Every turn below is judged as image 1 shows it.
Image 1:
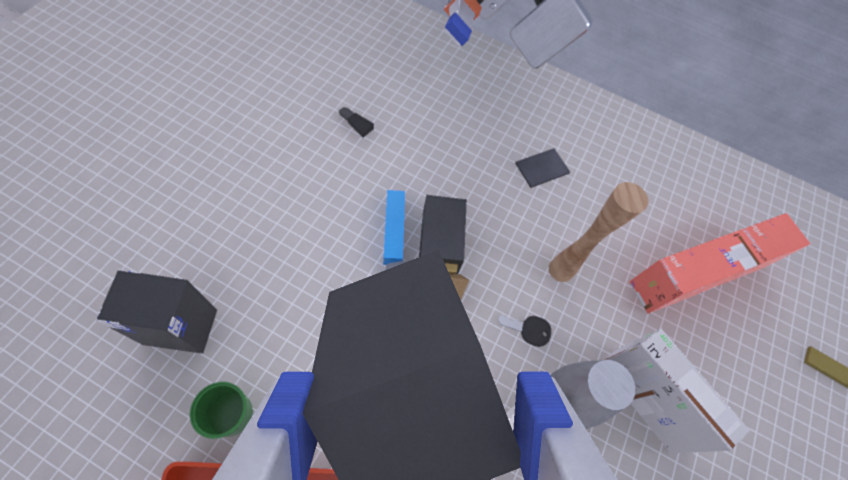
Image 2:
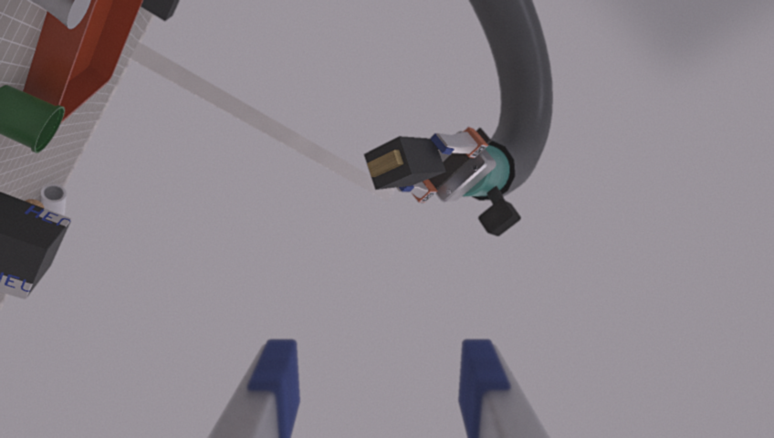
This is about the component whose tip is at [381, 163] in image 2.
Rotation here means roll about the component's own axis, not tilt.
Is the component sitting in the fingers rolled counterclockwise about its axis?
Yes
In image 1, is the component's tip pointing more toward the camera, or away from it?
Away
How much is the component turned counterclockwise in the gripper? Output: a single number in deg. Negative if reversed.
21
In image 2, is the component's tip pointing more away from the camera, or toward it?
Toward
